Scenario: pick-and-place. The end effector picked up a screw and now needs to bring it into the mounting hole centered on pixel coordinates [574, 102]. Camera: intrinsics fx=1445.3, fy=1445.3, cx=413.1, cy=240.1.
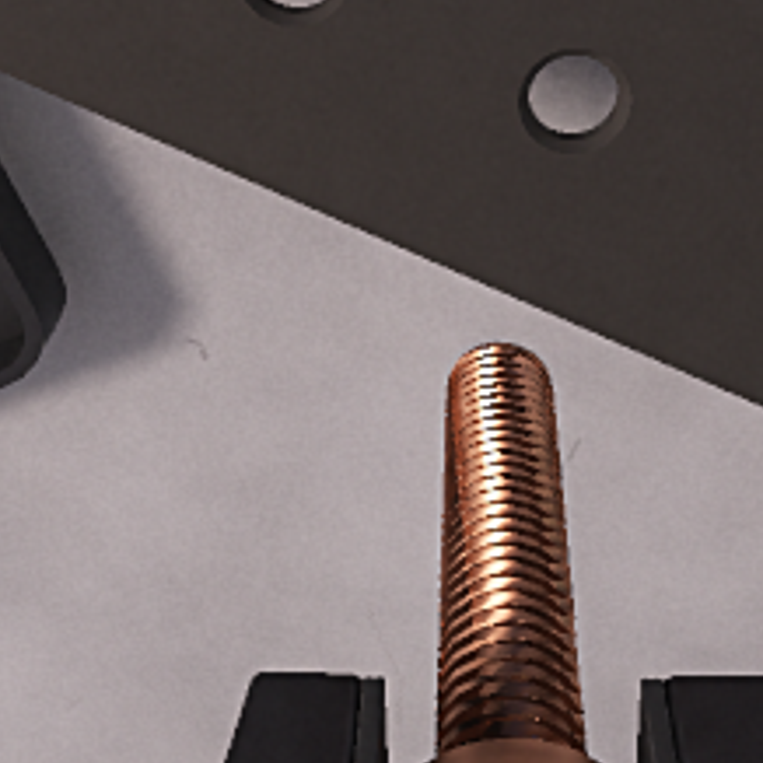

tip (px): [499, 386]
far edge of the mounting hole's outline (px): [578, 144]
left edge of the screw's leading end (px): [448, 390]
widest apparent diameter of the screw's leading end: 103 px
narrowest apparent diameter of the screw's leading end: 89 px
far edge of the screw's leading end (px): [504, 430]
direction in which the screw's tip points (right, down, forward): [0.04, -0.42, 0.91]
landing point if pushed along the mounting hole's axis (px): [494, 206]
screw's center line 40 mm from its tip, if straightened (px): [508, 689]
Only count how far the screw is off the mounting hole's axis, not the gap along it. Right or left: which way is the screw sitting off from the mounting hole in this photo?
left
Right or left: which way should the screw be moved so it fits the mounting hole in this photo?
right
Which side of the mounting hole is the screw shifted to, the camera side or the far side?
The far side, 11.9 mm.
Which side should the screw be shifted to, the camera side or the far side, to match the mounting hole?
The camera side, 11.9 mm.
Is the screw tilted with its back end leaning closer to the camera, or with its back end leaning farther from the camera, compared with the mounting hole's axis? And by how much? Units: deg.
0°
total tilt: 0°
